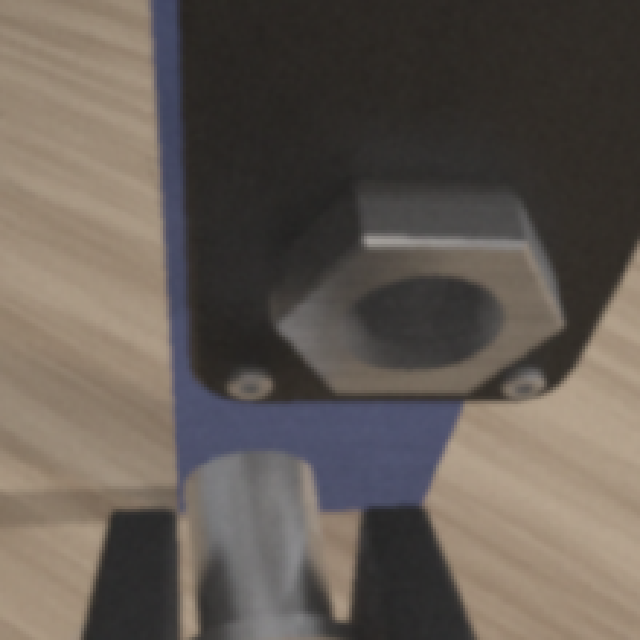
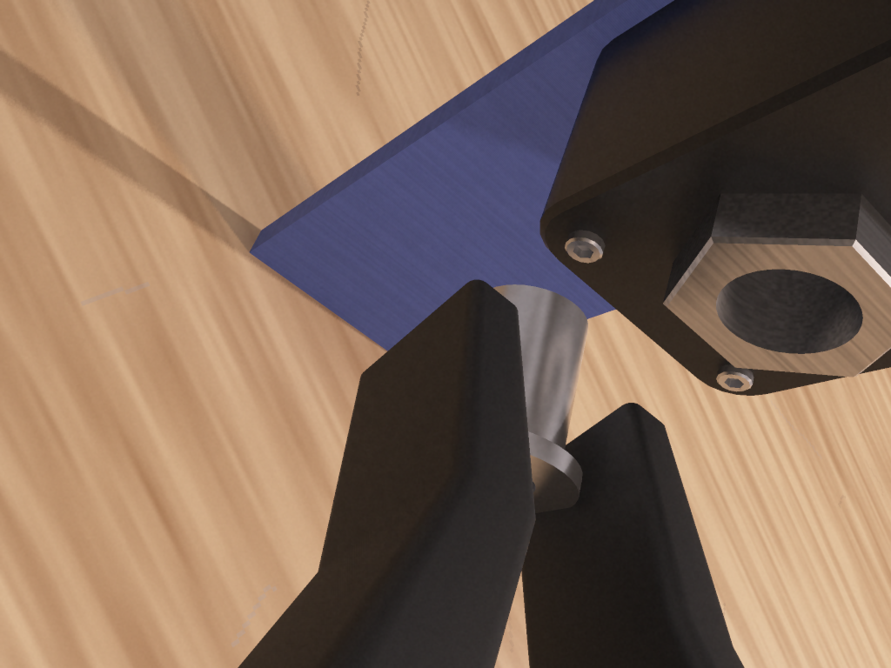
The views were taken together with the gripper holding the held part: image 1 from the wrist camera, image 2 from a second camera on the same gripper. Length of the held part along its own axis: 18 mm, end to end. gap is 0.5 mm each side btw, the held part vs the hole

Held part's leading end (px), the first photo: [248, 483]
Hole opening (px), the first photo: [422, 326]
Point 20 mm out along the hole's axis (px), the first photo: [453, 572]
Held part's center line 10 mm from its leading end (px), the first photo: [261, 584]
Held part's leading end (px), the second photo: [530, 318]
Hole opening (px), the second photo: [787, 313]
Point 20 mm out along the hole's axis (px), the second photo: [755, 508]
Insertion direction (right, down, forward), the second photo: [0.31, -0.81, 0.50]
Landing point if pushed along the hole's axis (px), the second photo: [537, 296]
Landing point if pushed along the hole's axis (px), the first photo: [247, 456]
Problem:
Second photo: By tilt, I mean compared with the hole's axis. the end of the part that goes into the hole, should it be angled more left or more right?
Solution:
right
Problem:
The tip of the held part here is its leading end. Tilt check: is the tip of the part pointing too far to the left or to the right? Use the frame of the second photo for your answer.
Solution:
left
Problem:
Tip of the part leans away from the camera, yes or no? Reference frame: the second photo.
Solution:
No
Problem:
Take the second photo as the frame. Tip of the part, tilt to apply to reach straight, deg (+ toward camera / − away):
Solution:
-1.8°
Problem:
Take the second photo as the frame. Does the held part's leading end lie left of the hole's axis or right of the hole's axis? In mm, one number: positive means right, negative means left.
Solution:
-23.5
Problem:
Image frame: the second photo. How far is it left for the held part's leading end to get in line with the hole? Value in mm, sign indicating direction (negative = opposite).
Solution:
-23.5
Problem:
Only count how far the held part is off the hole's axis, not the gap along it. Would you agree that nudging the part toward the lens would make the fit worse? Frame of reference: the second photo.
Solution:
No
